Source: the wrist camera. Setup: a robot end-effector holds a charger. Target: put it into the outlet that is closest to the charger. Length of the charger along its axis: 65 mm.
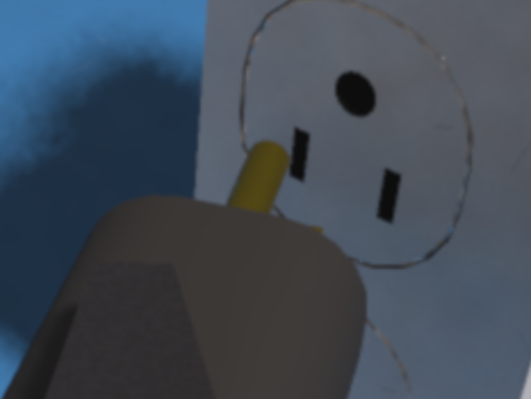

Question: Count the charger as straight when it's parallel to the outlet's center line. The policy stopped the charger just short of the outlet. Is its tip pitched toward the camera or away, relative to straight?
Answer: Its tip is pitched away from the camera.
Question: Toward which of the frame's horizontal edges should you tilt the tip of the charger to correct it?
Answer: Toward the bottom edge
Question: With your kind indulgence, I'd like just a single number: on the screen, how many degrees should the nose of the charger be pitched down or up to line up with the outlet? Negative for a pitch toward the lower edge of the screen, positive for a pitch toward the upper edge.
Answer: -18°
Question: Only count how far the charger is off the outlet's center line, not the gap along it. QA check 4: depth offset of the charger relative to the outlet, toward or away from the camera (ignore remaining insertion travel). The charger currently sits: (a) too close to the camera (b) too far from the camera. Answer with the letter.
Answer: b
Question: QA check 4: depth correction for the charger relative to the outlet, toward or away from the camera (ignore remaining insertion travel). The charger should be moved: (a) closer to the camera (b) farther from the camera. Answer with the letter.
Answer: a
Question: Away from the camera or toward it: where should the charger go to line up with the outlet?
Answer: Toward it
